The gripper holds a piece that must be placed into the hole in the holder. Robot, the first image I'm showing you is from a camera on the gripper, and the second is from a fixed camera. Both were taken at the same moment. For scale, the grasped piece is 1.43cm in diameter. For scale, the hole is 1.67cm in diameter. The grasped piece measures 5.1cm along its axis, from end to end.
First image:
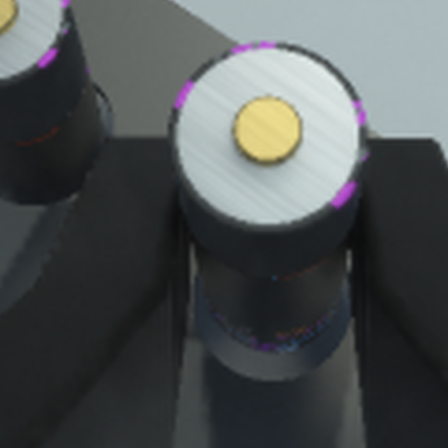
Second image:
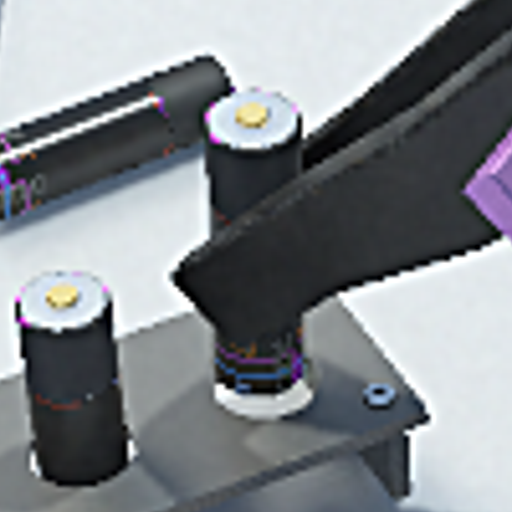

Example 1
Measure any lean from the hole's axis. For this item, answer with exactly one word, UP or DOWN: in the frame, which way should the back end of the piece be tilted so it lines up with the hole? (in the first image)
UP
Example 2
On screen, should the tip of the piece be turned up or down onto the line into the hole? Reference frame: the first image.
down
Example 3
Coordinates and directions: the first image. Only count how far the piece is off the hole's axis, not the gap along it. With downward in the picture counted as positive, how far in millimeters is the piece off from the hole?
-1.1 mm
